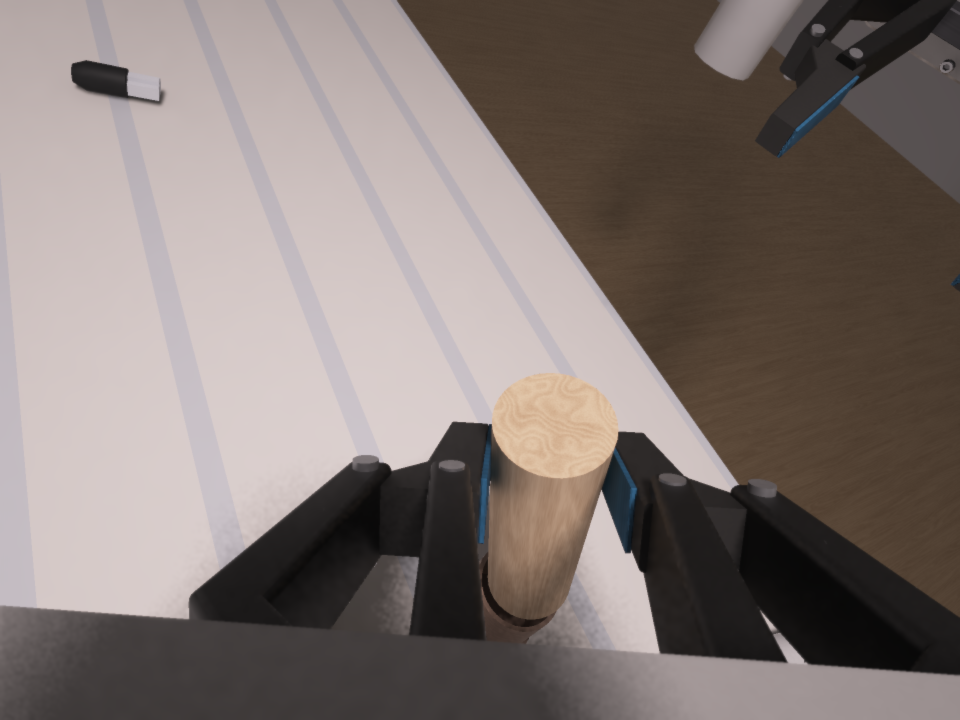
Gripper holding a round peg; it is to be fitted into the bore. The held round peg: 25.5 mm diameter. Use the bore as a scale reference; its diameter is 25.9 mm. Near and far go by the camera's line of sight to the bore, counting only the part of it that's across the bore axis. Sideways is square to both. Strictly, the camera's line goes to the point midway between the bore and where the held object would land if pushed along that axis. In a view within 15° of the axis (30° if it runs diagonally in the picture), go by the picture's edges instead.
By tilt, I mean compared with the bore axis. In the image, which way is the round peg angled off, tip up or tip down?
Tip down
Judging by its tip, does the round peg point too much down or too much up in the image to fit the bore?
down
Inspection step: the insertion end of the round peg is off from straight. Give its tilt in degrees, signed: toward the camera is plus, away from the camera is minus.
-15°
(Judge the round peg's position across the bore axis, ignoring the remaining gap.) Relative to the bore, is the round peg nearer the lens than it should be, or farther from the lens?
Nearer
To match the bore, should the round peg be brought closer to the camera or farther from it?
Farther
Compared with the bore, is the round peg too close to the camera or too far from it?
Too close
